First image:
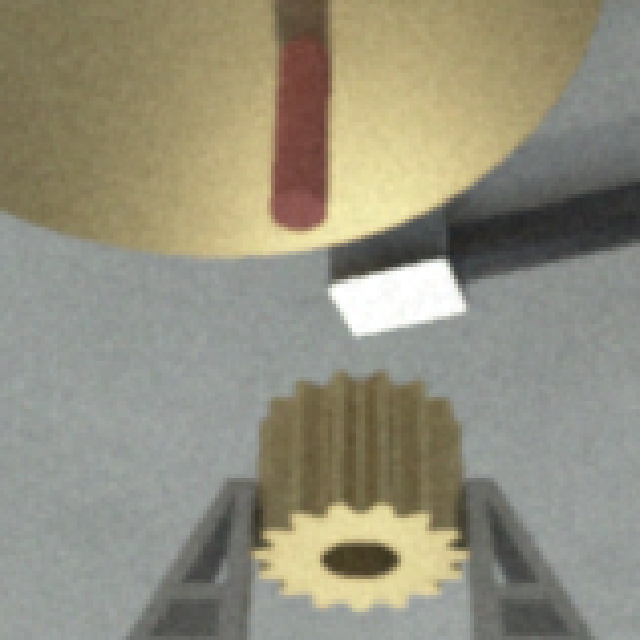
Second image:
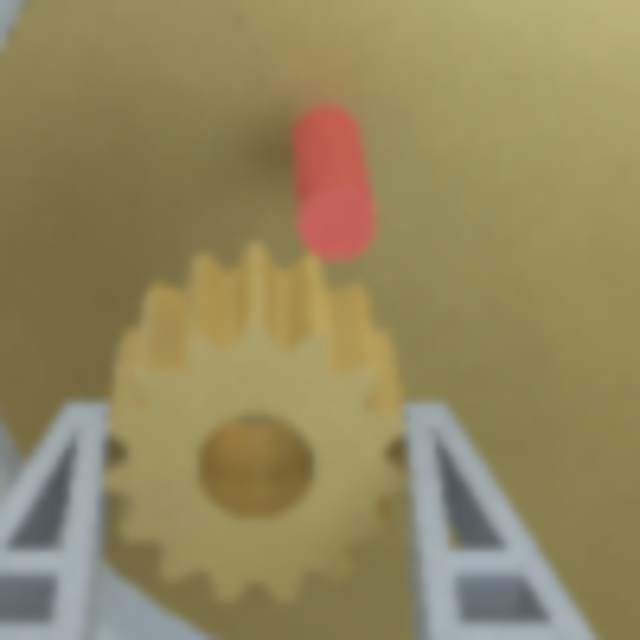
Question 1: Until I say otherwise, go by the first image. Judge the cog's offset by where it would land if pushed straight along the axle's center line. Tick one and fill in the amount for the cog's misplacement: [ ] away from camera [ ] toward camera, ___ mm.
Toward camera, 2 mm
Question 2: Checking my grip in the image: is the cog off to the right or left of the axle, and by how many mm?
Right, 8 mm
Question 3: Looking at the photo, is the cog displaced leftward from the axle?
No
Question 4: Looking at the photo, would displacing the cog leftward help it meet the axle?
Yes
